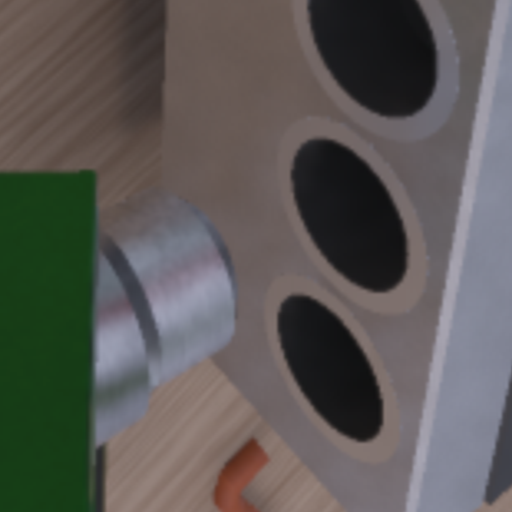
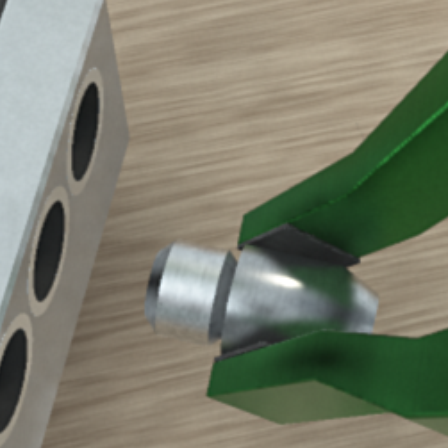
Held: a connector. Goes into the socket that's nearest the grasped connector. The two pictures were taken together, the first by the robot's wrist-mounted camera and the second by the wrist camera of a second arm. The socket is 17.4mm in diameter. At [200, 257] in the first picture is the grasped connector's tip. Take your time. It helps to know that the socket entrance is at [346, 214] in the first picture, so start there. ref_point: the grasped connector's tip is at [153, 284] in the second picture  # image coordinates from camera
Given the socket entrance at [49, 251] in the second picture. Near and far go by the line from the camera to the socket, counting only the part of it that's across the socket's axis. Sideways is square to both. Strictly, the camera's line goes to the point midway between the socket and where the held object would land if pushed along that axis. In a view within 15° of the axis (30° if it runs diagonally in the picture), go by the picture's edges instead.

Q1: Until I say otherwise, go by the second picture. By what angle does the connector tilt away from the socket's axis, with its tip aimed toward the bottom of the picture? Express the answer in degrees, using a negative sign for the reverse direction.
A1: -1
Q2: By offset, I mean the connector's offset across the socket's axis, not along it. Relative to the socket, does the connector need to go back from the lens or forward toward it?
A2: Forward toward the lens, 3.6 mm.
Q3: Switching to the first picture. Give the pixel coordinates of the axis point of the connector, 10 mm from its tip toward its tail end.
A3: [122, 299]
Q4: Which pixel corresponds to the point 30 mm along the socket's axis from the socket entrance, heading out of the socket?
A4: [128, 343]
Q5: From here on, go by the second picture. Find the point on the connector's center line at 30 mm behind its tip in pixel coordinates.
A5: [326, 322]
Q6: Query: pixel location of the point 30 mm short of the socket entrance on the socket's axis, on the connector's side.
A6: [224, 286]
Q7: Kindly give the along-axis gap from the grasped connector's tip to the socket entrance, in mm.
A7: 17.7 mm
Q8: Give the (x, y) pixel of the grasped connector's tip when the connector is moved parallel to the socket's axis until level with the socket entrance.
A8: [52, 263]
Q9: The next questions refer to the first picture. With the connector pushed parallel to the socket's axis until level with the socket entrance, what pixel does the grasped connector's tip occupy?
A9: [320, 189]
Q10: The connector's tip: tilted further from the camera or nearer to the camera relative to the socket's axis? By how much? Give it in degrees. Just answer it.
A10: Further, 1°
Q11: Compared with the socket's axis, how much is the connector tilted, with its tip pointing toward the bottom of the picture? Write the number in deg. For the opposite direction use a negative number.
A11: 1
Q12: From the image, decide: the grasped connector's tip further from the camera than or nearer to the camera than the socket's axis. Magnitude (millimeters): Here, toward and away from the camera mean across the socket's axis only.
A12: Further, 2.0 mm
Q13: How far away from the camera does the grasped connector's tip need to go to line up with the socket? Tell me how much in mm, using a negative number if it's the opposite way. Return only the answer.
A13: -2.0
